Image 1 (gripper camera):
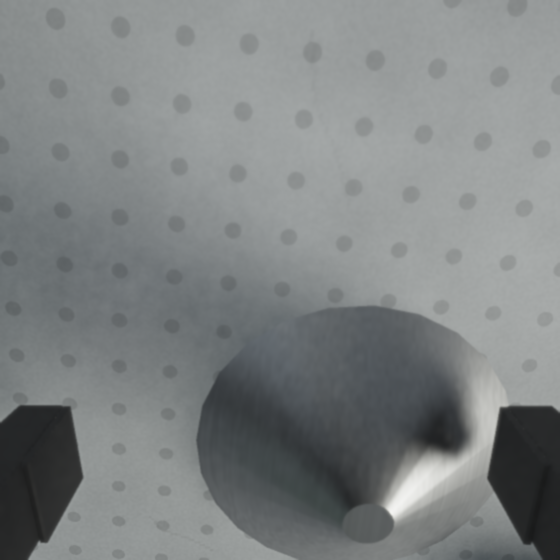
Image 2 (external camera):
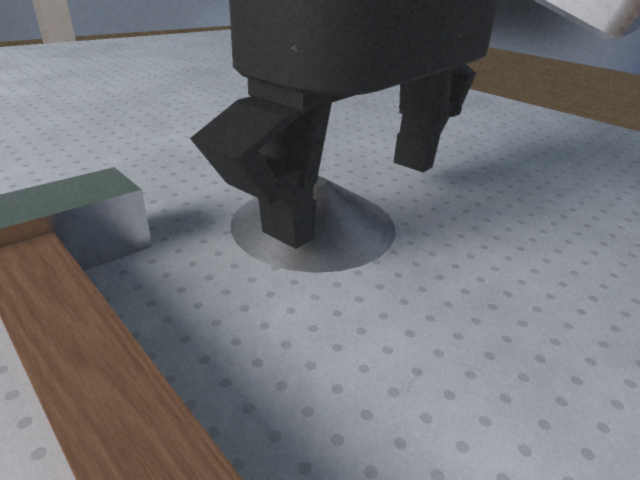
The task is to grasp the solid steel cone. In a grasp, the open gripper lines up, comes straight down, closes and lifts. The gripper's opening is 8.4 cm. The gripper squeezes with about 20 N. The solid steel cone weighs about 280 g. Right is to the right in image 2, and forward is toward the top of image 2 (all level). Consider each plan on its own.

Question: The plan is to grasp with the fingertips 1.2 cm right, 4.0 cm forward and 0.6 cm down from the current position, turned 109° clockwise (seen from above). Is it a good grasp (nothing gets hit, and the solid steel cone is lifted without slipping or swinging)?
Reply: No.

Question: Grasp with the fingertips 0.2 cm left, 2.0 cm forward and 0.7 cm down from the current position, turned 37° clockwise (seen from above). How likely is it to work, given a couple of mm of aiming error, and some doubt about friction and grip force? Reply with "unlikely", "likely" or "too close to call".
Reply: unlikely

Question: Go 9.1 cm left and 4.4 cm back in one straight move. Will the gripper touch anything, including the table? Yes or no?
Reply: Yes
